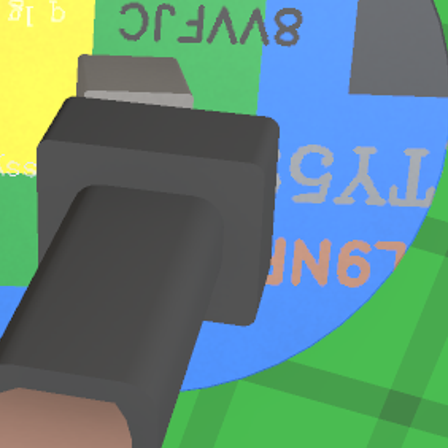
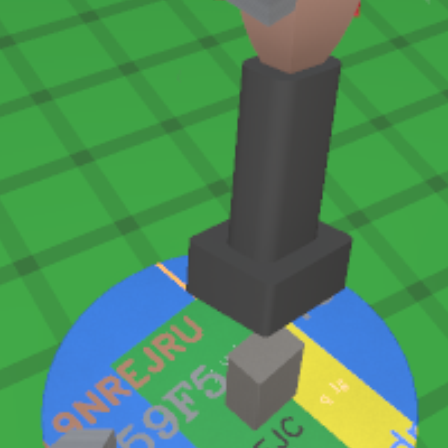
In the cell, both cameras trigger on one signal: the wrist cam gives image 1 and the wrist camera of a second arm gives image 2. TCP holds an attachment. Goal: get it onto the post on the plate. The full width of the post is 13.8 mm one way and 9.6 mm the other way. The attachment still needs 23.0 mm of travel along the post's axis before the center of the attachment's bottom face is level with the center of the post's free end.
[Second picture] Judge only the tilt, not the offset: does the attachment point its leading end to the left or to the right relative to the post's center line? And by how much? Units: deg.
Left, 1°
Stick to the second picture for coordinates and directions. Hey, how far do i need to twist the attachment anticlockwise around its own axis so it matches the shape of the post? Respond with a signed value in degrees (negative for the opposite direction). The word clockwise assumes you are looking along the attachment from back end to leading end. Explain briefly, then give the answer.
Across its leading end, its midline runs from (227, 267) to (308, 312)
Matched to the post, that would run from (228, 267) to (307, 313)
So it's rolled about 2° anticlockwise
Final answer: -2
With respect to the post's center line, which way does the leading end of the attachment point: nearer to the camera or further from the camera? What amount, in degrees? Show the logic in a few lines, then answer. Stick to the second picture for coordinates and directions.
Leading end at (266, 289)
50 mm back along its center line: (296, 29)
If it were straight, that would be at (287, 87)
The difference has a component of 74.2 px further from the camera
At about 4.3 px/mm, that's 74.2 / 4.3 = 17.3 mm
Its back end leans asin(17.3 / 50) = 20° that way, so its leading end points nearer to the camera
Final answer: Nearer, 20°
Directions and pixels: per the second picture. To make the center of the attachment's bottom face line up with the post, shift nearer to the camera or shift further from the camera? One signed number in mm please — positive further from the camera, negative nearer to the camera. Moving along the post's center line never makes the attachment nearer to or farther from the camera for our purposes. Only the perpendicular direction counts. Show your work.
The second picture: leading end at (266, 289), post at (266, 349)
The first picture: leading end at (167, 184), post at (136, 129)
Let g be the gap along the axis, d the offset away from the second picture's camera, and s the offset to the right in the second picture
s ≈ -1.1 mm
In the second picture it looks 11.1 mm out along the axis: 0.54 g + 0.84 d = 11.1
In the first picture it looks 1.7 mm across the axis (right is positive): -0.93 d - 0.36 s = 1.7
Solving: g = 22.7 mm, d = -1.4 mm
Final answer: +1.4
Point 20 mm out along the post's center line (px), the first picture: (149, 176)
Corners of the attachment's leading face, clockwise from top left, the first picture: (62, 93), (280, 116), (270, 274), (64, 246)
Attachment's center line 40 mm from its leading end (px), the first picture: (79, 393)
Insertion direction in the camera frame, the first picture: [0.02, -0.30, 0.96]
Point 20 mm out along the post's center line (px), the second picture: (272, 293)
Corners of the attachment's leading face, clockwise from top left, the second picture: (182, 291), (268, 246), (347, 288), (265, 340)
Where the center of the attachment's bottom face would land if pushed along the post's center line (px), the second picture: (260, 355)
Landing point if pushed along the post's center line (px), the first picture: (150, 129)
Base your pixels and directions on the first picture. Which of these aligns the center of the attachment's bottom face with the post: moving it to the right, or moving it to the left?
Left
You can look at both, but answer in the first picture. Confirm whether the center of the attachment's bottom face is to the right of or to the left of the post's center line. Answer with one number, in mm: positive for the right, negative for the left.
+1.7
